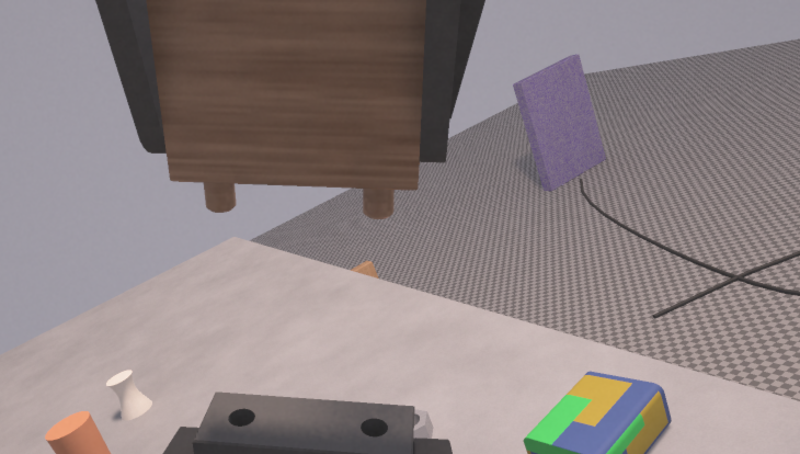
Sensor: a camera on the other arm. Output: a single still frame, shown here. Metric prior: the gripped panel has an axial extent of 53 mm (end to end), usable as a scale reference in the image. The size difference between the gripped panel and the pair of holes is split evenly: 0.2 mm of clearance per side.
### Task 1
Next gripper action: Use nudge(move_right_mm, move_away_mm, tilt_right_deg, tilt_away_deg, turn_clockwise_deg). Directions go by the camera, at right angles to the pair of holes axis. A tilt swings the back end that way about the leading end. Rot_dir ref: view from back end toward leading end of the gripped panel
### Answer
nudge(0.0, 0.0, 0, 0, 0)
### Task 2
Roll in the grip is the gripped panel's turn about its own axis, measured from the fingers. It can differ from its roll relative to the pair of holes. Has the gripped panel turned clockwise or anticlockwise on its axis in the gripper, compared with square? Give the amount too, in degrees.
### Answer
0°
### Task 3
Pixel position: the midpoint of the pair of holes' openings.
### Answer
(307, 422)
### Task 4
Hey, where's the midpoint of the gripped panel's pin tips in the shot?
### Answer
(298, 211)
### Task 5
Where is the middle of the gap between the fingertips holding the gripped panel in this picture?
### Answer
(298, 150)
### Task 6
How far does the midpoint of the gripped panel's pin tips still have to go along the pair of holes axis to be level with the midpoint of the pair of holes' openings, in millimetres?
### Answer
50.5 mm
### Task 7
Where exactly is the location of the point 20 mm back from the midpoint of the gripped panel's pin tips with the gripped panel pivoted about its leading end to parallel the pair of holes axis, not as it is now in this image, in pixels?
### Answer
(294, 104)
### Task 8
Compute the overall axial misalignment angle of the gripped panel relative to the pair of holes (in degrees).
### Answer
0
